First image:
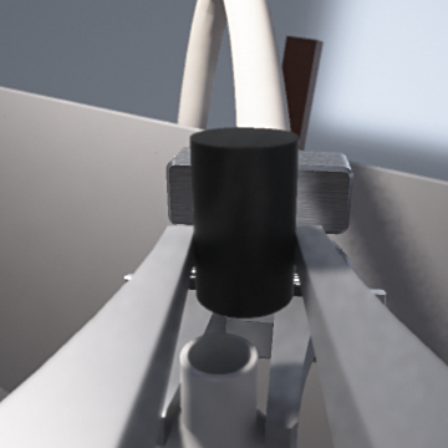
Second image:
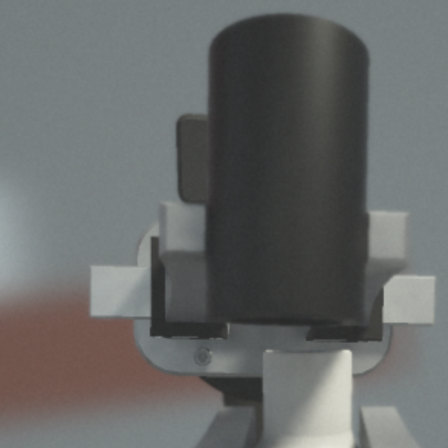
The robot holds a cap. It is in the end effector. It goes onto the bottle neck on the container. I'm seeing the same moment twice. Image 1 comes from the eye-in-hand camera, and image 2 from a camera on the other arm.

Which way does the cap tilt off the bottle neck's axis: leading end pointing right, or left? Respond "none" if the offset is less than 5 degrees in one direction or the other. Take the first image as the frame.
none
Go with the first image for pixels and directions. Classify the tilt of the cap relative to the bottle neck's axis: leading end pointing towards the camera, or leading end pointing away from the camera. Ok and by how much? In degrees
away, 1.7 degrees
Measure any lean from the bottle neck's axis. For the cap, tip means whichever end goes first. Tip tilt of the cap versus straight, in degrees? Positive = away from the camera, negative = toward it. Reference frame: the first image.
+1.7°
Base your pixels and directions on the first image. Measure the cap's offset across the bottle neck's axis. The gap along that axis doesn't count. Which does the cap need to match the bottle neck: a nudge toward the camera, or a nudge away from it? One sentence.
It needs a nudge toward the camera.
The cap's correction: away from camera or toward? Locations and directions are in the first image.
Toward the camera.
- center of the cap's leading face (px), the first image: (244, 292)
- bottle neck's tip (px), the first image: (219, 353)
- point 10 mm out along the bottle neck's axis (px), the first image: (219, 302)
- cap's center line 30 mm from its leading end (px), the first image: (244, 146)
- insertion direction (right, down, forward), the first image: [-0.02, 0.96, 0.29]
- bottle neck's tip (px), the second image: (307, 350)
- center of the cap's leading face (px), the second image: (285, 321)
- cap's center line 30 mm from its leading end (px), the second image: (289, 77)
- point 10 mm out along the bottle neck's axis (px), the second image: (307, 284)
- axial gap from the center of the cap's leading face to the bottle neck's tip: 3.8 mm
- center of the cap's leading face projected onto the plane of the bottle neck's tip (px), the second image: (285, 352)
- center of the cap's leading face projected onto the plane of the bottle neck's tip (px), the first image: (244, 308)
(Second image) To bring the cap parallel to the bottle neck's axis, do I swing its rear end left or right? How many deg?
left, 1.1 degrees
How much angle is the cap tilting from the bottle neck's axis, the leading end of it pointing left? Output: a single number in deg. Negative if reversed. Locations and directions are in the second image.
1.1
